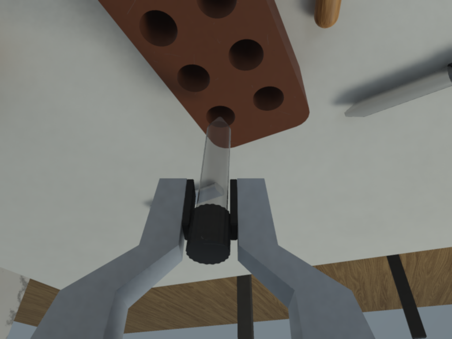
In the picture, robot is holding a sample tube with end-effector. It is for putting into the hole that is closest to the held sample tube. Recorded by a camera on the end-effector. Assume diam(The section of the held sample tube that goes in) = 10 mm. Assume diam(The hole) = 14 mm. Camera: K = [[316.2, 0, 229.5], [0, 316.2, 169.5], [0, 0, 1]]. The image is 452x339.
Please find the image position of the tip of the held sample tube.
[219, 119]
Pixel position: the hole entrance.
[220, 117]
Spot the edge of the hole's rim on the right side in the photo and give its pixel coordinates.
[235, 117]
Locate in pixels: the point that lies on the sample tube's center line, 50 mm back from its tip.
[212, 205]
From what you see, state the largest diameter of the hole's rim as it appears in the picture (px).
29 px
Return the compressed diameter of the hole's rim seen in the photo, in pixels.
22 px
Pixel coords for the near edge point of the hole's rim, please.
[220, 105]
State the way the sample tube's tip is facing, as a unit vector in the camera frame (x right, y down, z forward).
[0.03, -0.67, 0.74]
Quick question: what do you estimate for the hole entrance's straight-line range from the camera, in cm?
15.3 cm
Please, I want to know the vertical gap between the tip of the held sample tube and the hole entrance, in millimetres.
9.8 mm
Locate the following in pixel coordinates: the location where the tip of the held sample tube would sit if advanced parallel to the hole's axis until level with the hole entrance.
[220, 104]
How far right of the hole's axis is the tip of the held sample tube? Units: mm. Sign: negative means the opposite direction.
-0.3
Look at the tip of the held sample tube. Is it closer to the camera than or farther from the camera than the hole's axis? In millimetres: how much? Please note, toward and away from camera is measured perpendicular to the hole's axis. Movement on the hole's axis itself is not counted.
closer, 7.8 mm
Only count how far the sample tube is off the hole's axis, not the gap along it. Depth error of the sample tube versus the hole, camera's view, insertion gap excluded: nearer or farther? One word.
nearer
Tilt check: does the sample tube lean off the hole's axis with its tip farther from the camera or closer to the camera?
farther
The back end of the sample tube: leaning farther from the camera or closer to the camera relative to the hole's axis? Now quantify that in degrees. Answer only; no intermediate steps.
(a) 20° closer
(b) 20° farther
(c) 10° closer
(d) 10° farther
c
